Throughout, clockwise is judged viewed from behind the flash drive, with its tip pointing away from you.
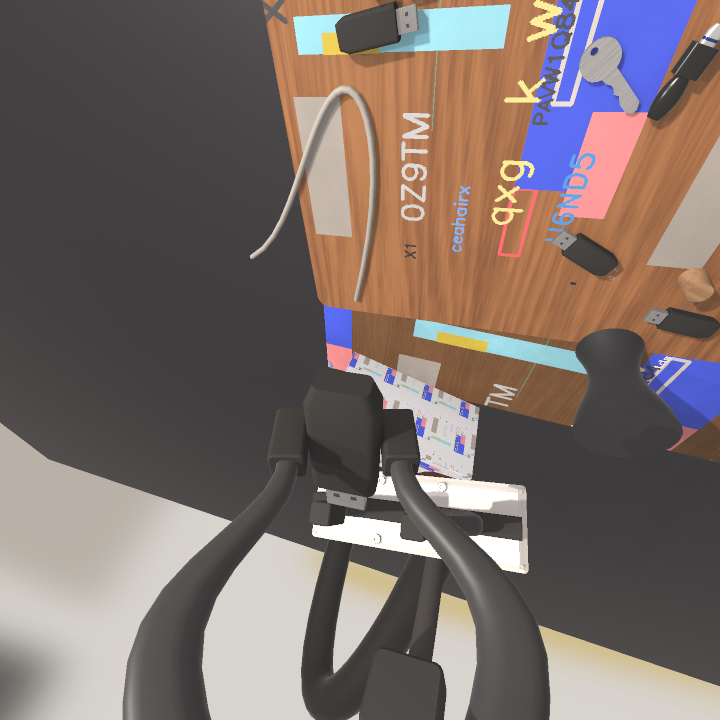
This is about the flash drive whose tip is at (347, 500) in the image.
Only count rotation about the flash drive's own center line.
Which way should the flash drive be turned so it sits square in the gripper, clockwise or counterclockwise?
counterclockwise
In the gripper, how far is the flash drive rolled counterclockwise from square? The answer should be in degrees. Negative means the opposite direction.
-13.7
